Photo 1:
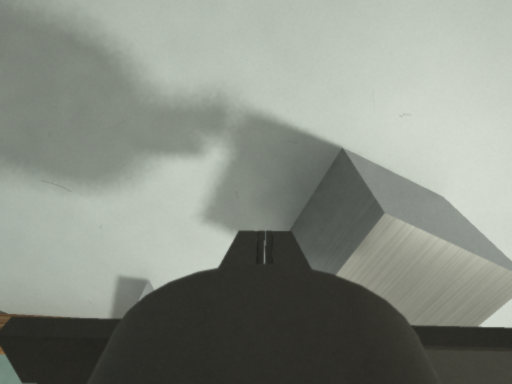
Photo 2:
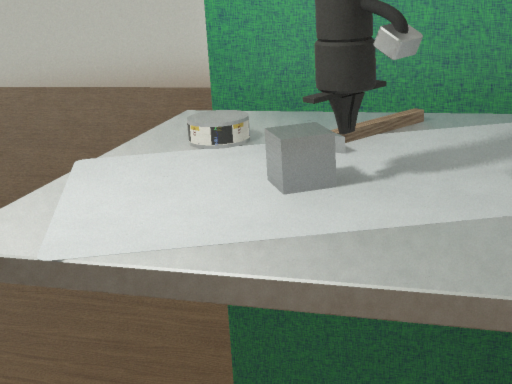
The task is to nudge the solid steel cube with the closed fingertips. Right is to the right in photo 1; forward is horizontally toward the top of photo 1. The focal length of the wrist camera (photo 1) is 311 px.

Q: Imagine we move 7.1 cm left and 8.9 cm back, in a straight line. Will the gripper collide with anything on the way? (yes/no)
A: no

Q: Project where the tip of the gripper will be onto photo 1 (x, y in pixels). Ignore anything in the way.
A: [121, 380]
